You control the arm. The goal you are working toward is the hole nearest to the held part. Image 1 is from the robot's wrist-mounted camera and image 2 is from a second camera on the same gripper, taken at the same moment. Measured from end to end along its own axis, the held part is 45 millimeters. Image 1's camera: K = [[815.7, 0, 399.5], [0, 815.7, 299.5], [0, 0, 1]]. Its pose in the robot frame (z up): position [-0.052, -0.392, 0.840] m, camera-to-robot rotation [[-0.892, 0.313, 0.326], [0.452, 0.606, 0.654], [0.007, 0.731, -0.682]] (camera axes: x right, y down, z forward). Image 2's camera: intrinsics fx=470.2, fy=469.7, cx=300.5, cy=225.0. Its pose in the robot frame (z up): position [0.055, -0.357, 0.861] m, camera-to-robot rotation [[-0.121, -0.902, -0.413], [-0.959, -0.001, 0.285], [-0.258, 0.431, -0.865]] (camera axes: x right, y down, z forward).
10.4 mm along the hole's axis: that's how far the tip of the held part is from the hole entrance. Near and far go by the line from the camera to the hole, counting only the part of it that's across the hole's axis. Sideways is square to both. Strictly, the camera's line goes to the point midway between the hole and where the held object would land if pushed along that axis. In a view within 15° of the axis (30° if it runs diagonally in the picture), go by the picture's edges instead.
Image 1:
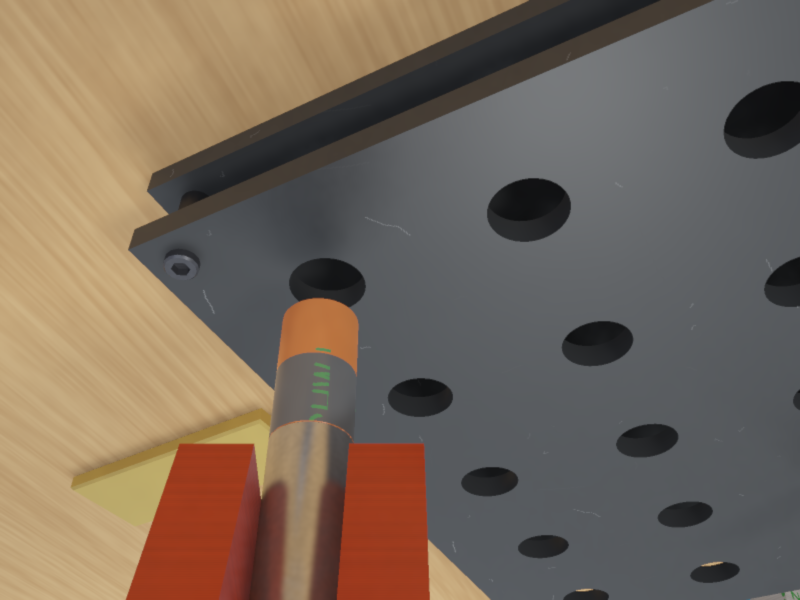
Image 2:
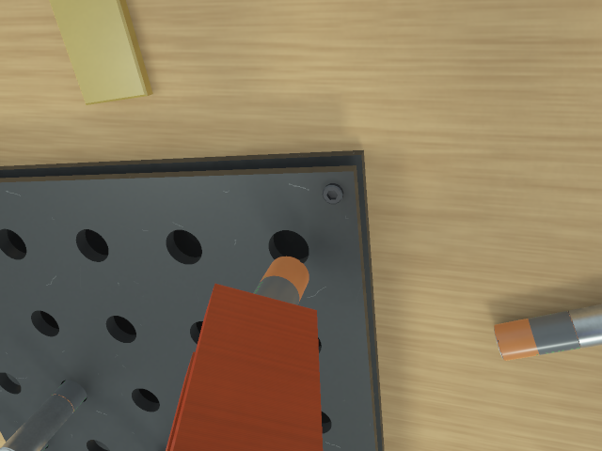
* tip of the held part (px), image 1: [320, 322]
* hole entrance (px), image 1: [327, 285]
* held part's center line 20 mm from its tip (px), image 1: [311, 444]
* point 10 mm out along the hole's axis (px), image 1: [323, 335]
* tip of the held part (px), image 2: [289, 273]
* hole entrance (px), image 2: [288, 249]
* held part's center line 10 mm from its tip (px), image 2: [277, 295]
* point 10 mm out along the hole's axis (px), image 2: [277, 267]
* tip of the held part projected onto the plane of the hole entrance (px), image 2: [300, 253]
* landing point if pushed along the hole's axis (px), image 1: [324, 269]
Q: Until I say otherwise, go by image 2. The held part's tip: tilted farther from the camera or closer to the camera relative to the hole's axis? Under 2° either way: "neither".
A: neither
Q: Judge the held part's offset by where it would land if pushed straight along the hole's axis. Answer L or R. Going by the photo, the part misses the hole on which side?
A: R
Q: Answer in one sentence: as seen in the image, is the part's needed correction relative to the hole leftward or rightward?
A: Its needed correction is leftward.
